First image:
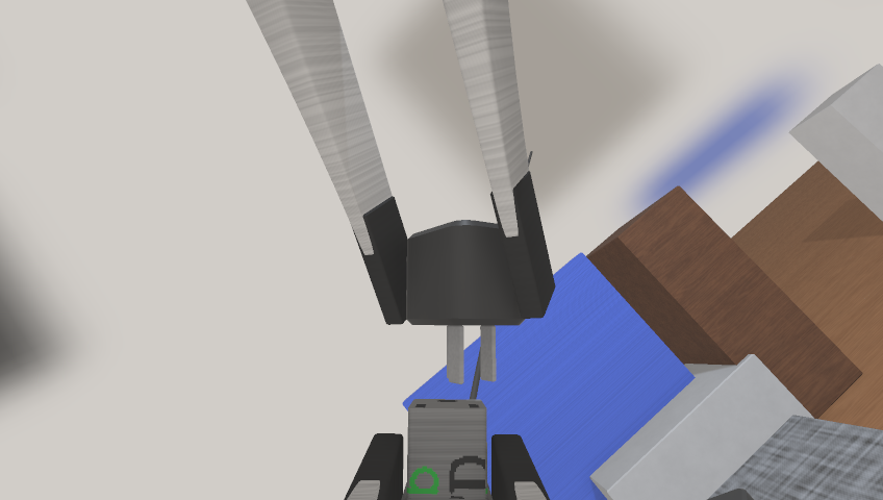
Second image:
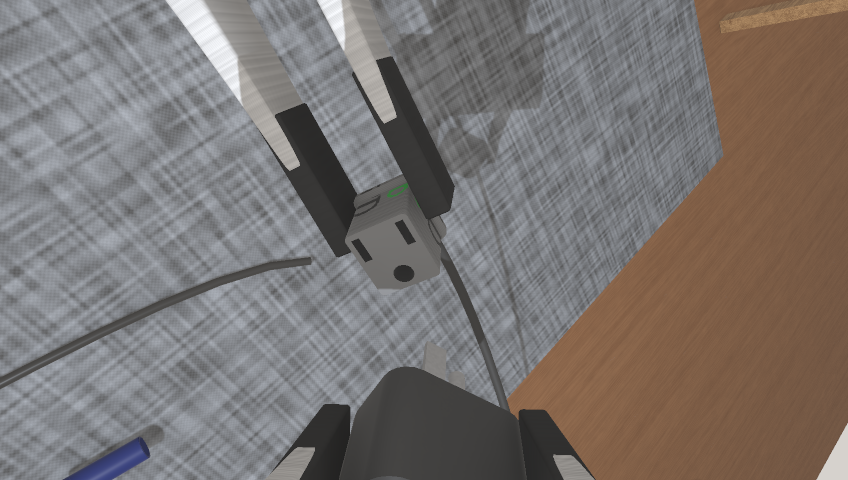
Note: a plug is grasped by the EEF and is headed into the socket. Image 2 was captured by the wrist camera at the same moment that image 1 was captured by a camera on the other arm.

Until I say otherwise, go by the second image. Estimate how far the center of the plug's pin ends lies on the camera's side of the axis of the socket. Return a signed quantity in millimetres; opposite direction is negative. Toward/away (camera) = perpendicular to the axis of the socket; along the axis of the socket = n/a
-35
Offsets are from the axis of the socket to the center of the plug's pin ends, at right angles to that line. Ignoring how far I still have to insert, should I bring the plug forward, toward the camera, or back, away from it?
I should bring it forward.
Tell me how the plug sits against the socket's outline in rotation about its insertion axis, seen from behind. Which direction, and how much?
Counterclockwise, 33.0 degrees
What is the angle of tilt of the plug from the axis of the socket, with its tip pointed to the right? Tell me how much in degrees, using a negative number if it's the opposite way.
1.6
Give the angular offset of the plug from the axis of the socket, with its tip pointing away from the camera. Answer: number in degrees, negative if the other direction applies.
2.6
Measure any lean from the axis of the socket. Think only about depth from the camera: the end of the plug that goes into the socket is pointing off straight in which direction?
Away from the camera
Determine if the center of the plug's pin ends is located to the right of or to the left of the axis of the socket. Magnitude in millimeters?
right, 16 mm
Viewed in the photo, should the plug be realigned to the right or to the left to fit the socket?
Left
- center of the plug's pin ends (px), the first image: (463,380)
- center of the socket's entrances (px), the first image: (447,403)
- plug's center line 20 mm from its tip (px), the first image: (463,318)
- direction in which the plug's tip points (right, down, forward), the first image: [0.00, 0.99, -0.15]
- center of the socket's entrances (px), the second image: (393,256)
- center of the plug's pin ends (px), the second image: (439,367)
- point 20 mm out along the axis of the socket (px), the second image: (383,307)
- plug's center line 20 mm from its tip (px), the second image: (436,424)
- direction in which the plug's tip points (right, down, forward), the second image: [0.08, -0.49, 0.87]
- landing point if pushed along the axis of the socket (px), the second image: (439,359)
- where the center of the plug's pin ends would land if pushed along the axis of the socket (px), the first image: (463,390)
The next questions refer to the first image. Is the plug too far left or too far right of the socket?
right
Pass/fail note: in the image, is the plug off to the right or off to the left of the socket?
Off to the right
